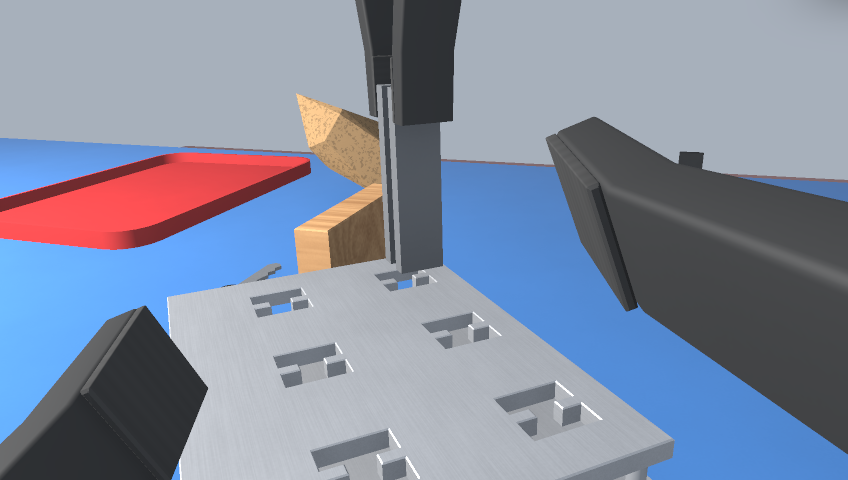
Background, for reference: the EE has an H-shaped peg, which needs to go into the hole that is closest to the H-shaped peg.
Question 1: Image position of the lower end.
(414, 262)
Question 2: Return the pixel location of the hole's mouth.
(404, 277)
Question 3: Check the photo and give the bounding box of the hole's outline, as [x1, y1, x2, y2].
[375, 266, 435, 290]
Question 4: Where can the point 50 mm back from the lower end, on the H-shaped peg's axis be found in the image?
(409, 139)
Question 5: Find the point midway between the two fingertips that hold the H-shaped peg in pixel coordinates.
(409, 117)
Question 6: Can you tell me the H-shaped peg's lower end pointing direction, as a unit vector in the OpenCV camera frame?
[0.03, 0.94, 0.33]
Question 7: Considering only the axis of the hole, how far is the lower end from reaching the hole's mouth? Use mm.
6 mm
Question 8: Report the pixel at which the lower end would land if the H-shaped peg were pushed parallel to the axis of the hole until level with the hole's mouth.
(414, 277)
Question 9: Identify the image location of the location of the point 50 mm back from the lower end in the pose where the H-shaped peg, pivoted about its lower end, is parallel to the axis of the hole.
(409, 139)
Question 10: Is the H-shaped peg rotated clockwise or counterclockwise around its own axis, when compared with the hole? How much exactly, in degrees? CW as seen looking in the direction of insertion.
0°
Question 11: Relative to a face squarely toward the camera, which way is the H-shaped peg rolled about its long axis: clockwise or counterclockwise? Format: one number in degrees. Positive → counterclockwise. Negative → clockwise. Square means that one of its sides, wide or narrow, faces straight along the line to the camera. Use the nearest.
22
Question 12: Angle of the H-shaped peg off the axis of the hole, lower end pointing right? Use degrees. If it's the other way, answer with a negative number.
0
